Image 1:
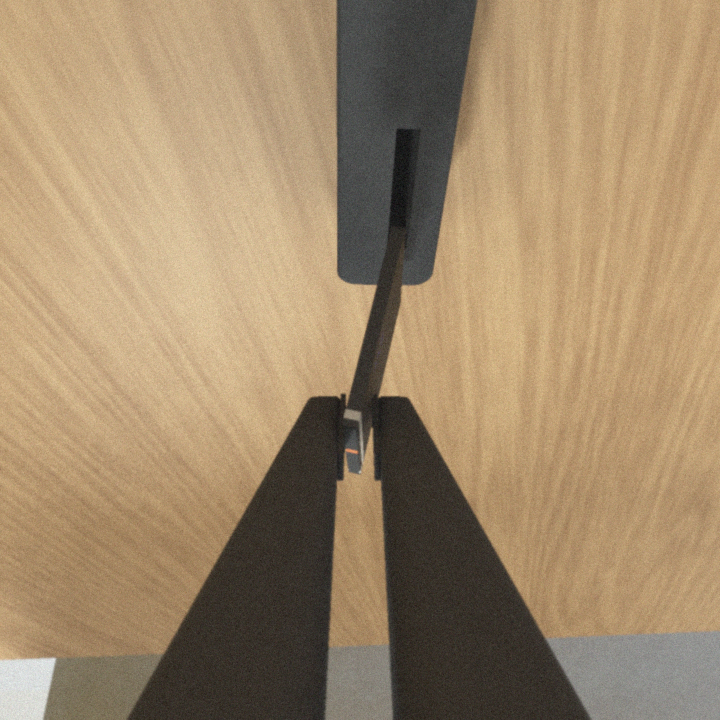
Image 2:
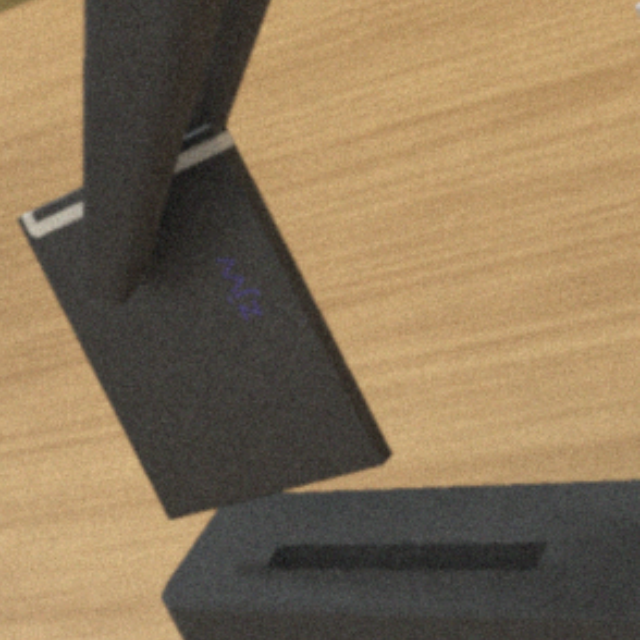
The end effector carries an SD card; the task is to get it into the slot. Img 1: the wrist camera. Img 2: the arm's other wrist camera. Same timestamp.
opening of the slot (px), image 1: [402, 194]
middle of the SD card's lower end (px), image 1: [396, 267]
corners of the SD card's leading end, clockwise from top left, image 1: [391, 224], [405, 227], [400, 302], [389, 300]
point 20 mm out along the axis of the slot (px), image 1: [406, 293]
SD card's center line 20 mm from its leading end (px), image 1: [369, 378]
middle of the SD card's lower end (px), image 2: [275, 490]
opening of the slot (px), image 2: [397, 556]
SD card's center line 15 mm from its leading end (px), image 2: [199, 340]
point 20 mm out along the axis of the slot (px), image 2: [306, 366]
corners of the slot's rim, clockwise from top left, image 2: [278, 544], [548, 542], [535, 570], [262, 569]
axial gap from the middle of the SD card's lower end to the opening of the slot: 7.1 mm
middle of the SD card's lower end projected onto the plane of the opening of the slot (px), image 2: [306, 553]
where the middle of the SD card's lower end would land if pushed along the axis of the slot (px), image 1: [395, 234]
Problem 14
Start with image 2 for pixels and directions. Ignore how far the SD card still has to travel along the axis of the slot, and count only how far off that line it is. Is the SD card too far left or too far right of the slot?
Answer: left
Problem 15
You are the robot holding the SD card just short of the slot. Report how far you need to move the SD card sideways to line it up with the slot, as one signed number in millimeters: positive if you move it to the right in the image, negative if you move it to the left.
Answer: +6.9 mm
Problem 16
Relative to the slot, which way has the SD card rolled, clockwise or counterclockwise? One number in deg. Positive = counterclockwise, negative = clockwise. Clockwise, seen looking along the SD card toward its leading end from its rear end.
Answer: 1.4
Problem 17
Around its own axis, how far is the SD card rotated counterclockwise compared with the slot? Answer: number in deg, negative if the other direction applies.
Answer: 1.4
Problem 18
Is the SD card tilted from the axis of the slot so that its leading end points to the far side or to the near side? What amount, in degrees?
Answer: near side, 16.9°
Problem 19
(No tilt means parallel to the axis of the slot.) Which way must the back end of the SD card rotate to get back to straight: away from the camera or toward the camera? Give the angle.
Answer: Toward the camera, 16.9°
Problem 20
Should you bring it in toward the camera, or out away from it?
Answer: In toward the camera
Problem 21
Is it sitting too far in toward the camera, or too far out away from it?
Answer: Too far out away from it
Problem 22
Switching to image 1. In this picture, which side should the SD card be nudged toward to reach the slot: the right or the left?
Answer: It should be nudged toward the right.
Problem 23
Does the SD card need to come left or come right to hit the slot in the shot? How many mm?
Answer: Right, 1.4 mm
